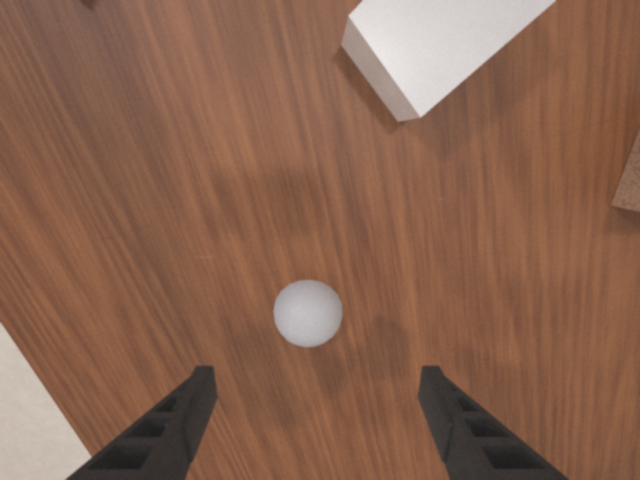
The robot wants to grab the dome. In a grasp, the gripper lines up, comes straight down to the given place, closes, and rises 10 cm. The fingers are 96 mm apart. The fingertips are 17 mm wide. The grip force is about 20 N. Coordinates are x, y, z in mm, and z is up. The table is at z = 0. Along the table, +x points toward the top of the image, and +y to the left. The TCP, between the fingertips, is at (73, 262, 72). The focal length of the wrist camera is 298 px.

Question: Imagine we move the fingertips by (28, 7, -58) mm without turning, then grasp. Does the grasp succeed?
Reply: No

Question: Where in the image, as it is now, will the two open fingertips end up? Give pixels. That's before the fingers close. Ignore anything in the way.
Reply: (229, 274) and (383, 275)
